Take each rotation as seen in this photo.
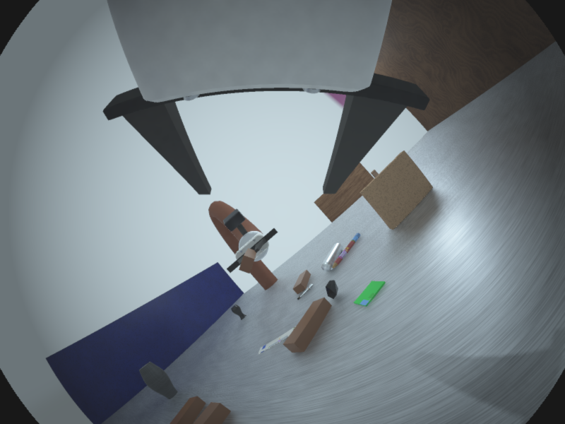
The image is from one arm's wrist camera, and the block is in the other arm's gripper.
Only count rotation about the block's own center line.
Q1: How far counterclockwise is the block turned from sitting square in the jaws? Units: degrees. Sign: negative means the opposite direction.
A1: 29
